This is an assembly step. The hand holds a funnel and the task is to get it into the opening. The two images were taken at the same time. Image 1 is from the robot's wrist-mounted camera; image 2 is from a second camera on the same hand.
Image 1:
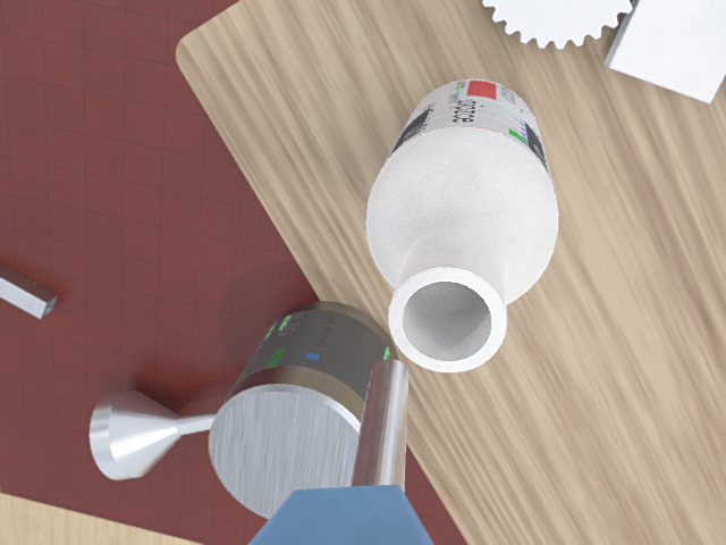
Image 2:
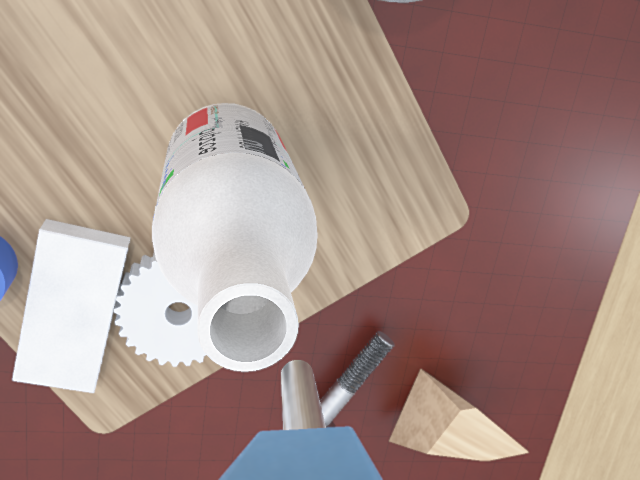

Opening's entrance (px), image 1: (446, 322)
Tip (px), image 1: (389, 374)
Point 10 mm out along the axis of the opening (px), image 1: (443, 346)
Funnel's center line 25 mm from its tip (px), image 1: (378, 473)
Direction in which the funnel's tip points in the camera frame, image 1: [0.10, -0.47, 0.88]
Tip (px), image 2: (297, 374)
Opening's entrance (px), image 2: (248, 329)
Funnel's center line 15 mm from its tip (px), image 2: (302, 414)
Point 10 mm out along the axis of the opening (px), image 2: (251, 351)
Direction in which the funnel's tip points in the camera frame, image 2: [-0.10, -0.31, 0.95]
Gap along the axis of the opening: 21 mm
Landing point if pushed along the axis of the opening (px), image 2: (285, 324)
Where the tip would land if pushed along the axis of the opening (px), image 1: (403, 321)
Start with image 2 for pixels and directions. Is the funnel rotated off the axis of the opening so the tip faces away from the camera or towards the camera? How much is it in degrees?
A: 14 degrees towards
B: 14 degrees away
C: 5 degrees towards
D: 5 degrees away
D
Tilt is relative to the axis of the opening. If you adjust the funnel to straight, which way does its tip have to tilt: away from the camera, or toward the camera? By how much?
Toward the camera, 5 degrees
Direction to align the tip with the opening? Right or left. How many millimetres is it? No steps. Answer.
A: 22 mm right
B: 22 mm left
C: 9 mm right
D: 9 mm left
D
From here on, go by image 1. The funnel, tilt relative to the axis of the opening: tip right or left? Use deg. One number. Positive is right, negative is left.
-4
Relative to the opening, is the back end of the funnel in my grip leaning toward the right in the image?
Yes
